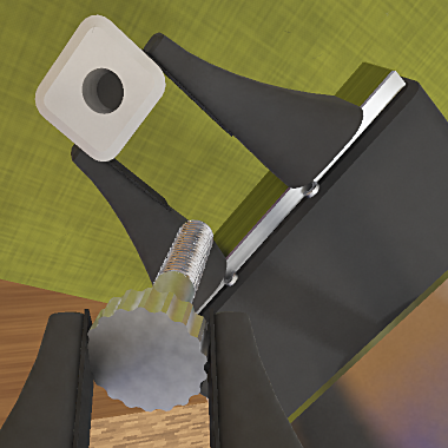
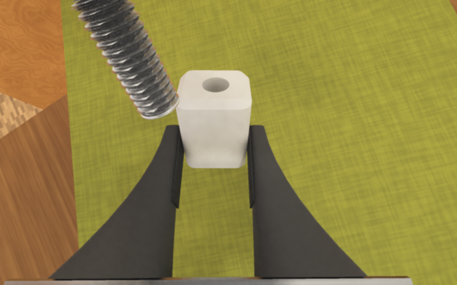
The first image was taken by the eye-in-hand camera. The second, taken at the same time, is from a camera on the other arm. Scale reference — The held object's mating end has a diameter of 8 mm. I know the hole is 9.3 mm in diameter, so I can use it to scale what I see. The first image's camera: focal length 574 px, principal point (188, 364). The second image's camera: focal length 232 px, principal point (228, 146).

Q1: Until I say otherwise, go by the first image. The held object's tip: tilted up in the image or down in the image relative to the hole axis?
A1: Up

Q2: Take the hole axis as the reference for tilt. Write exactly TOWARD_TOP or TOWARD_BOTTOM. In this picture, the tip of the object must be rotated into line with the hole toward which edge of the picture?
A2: TOWARD_BOTTOM

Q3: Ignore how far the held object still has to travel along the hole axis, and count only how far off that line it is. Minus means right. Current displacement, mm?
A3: -20 mm

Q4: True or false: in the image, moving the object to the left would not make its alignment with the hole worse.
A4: True

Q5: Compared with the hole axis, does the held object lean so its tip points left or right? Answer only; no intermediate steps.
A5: Right

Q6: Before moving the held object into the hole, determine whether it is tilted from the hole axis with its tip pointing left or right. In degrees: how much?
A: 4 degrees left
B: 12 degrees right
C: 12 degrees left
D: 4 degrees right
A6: B

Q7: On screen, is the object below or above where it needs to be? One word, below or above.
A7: below

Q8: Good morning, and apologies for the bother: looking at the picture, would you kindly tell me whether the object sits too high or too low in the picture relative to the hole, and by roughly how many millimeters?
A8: Too low, by 29 mm
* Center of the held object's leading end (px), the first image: (196, 236)
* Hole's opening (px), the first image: (102, 91)
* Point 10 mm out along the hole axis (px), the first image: (98, 91)
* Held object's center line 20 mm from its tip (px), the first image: (179, 276)
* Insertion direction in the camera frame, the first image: [-0.03, -0.43, 0.90]
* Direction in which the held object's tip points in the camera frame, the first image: [0.17, -0.57, 0.80]
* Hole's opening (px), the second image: (215, 84)
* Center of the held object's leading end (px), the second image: (160, 106)
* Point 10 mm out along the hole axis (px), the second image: (214, 55)
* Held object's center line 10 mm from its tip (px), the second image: (131, 55)
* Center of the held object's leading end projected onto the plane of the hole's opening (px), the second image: (174, 162)
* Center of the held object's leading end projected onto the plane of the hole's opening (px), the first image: (192, 220)

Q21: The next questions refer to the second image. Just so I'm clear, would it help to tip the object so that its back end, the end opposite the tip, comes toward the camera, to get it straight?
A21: Yes
